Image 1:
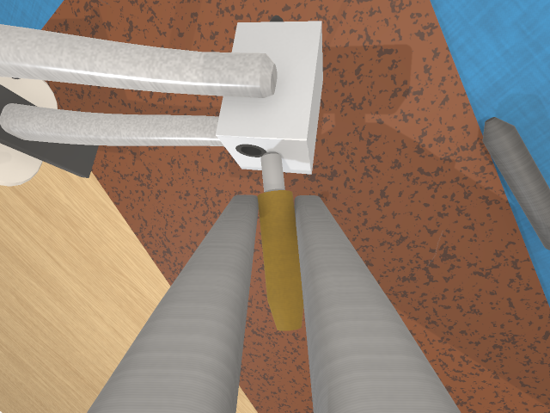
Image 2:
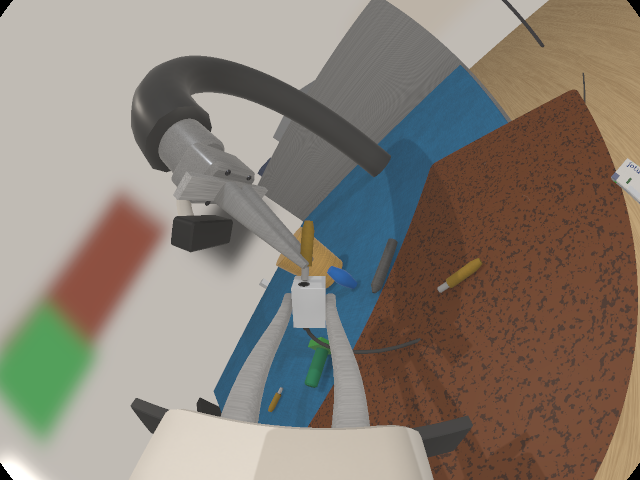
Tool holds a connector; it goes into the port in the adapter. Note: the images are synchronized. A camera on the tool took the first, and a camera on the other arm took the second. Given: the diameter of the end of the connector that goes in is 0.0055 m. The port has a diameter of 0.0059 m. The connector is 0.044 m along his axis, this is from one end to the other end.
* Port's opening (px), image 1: (251, 150)
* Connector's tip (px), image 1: (270, 154)
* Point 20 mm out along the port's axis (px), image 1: (239, 223)
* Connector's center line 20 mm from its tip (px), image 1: (278, 229)
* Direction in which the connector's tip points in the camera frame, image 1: [-0.10, -0.98, 0.18]
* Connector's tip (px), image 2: (304, 280)
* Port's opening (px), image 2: (303, 284)
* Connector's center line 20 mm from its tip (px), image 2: (306, 253)
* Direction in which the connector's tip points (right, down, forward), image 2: [-0.07, 1.00, 0.01]
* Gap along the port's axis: 0.6 mm
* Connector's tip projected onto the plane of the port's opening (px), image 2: (304, 281)
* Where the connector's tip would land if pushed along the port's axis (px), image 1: (271, 152)
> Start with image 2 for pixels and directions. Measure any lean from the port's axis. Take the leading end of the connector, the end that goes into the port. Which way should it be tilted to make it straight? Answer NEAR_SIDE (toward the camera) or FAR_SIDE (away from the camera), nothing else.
FAR_SIDE
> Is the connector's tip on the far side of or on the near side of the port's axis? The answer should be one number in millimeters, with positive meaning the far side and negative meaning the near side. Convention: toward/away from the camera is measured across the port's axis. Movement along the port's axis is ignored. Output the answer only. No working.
5.4
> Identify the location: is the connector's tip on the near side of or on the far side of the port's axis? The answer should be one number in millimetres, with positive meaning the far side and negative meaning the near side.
5.4
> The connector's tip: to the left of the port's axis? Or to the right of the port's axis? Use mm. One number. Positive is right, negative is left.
0.6
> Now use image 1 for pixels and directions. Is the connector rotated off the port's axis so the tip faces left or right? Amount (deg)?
14° left
